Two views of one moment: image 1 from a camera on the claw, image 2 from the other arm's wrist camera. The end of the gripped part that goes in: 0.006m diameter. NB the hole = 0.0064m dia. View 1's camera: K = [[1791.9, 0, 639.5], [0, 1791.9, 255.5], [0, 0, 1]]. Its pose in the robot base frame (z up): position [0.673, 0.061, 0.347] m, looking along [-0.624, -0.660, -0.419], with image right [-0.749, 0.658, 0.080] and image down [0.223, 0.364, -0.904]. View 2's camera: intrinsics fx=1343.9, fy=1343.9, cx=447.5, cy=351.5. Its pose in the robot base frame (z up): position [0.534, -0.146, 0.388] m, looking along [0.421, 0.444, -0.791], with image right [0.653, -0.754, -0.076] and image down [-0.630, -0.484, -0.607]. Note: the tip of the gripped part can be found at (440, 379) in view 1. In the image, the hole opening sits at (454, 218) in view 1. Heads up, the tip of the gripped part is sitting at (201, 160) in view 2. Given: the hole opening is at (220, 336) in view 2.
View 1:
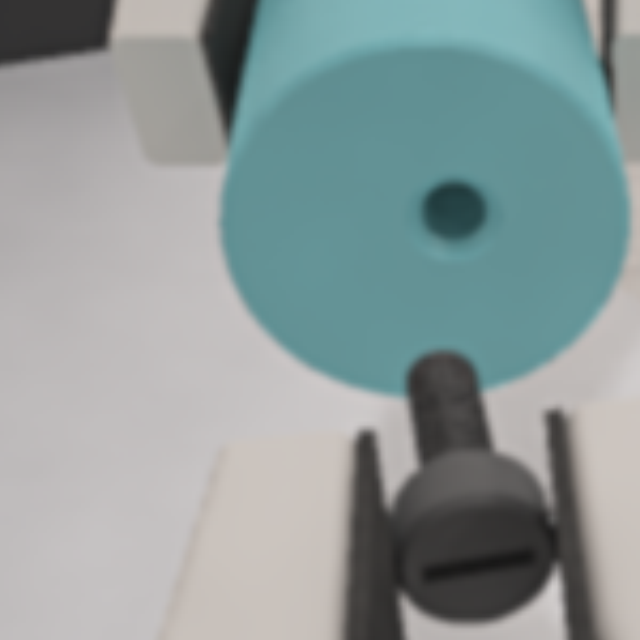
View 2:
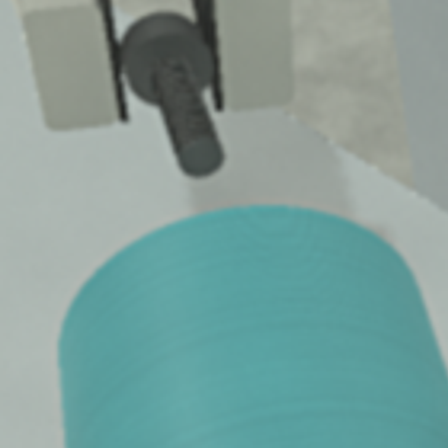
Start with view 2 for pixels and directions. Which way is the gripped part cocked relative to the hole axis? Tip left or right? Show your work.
Tip at (201, 160)
20 mm back along its center line: (168, 65)
If it were straight, that would be at (182, 63)
The difference has a component of 14.3 px left
At about 7.81 px/mm, that's 14.3 / 7.81 = 1.8 mm
Its tail end leans asin(1.8 / 20) = 5° that way, so its tip points right
Answer: right
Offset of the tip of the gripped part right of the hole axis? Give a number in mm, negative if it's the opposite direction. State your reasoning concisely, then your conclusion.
Tip at (201, 160), hole at (220, 336)
Gap along the axis ≈ 28.9 mm
Pushed straight in, it lands at (236, 330)
Its miss has a component of 16.0 px right
Scale that way ≈ 9.52 px/mm
Offset = 16.0 / 9.52 = 1.7 mm
Answer: 1.7
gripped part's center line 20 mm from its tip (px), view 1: (470, 527)
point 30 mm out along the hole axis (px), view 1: (462, 390)
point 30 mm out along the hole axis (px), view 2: (187, 160)
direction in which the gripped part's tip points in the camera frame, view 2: [0.33, 0.70, -0.63]
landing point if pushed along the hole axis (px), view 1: (436, 214)
